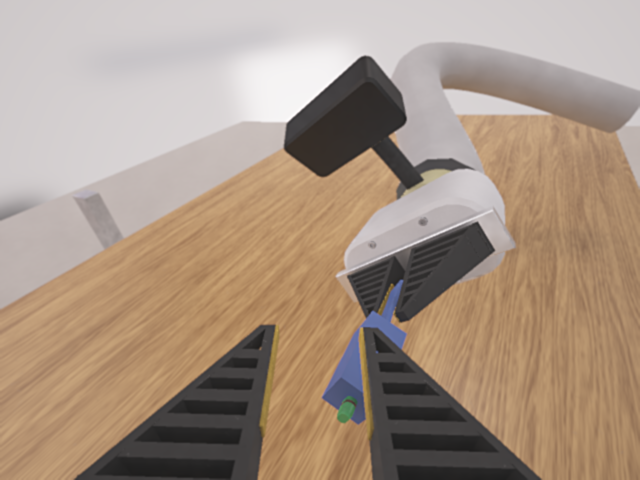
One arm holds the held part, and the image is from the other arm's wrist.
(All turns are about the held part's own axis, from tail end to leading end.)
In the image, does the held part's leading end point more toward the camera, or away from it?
toward
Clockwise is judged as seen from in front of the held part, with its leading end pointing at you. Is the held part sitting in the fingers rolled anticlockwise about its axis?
yes
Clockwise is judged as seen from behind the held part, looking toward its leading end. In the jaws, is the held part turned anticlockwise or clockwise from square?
clockwise
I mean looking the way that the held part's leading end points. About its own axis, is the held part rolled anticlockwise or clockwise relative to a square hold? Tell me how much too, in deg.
27.0° clockwise
